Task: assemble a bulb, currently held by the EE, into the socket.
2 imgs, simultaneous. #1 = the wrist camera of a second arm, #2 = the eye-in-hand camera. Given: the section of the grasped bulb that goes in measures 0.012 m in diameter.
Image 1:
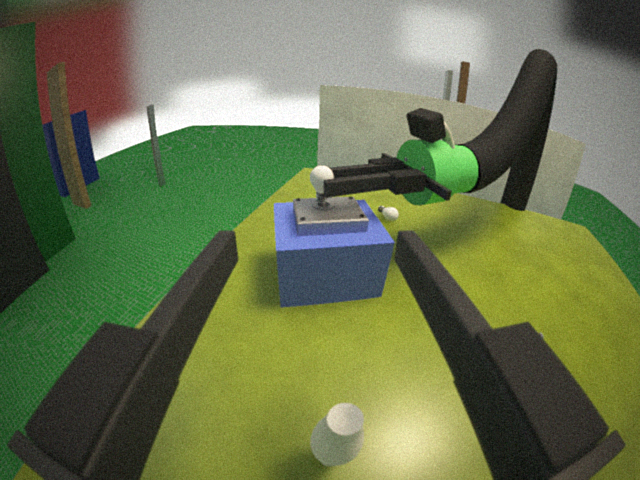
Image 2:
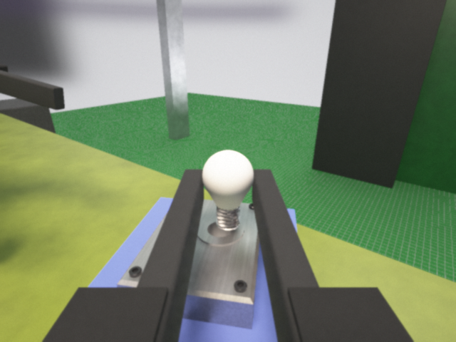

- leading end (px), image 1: x=321, y=200
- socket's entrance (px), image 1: x=323, y=204
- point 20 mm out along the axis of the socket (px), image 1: x=324, y=186
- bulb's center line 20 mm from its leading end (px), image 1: x=321, y=183
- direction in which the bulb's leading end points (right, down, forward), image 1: [0.01, 0.84, 0.54]
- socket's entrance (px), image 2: x=220, y=228
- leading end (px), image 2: x=228, y=224
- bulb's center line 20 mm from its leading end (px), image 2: x=228, y=188
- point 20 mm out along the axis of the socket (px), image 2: x=219, y=194
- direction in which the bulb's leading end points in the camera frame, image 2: [0.00, 0.93, 0.37]
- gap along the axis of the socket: 2.0 mm
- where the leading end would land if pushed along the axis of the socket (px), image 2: x=228, y=227
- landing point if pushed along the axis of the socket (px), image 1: x=321, y=202
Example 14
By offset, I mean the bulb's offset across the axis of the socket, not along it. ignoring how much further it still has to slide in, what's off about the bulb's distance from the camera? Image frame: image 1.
it's too far
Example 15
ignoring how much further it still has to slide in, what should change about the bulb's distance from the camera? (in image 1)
make it closer
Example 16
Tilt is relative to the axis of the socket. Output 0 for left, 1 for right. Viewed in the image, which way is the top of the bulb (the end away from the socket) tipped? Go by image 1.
0
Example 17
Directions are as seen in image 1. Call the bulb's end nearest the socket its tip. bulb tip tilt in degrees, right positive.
2
